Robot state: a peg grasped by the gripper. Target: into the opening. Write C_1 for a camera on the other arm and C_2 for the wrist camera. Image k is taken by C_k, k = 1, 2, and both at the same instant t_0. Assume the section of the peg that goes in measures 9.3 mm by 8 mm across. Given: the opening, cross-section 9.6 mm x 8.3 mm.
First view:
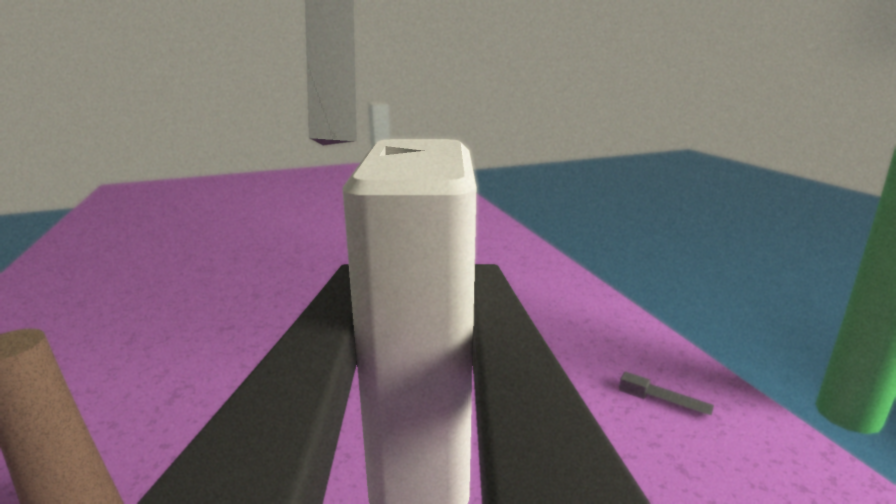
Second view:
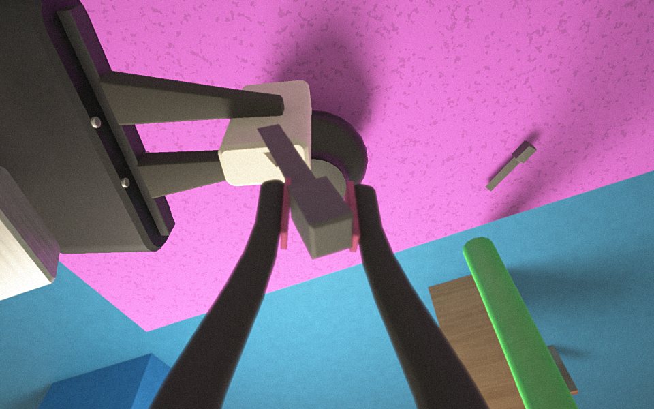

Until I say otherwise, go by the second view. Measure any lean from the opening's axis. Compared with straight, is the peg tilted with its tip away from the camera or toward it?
It's tilted with its tip away from the camera.
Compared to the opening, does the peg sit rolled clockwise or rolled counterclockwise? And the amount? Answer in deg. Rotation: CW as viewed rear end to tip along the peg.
clockwise, 2 degrees
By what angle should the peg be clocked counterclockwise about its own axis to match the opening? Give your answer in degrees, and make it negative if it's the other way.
+2
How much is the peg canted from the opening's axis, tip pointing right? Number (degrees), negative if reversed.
-18
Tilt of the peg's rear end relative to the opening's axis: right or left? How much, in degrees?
right, 18 degrees
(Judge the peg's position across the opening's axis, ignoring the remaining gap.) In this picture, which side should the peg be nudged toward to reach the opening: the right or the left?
It should be nudged toward the right.
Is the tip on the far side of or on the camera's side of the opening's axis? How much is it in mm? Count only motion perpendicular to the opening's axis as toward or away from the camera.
camera's side, 12 mm
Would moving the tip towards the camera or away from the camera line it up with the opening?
away
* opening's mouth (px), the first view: (396, 150)
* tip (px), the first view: (329, 141)
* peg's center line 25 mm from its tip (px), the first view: (326, 9)
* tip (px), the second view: (268, 132)
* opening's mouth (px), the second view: (274, 157)
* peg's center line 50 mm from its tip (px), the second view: (308, 197)
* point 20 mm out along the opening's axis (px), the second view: (270, 183)
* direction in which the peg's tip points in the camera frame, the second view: [-0.36, -0.55, 0.76]
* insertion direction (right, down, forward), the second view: [-0.03, -0.62, 0.79]
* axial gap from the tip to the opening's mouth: 2 mm
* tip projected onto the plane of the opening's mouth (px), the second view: (269, 130)
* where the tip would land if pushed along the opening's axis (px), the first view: (330, 151)
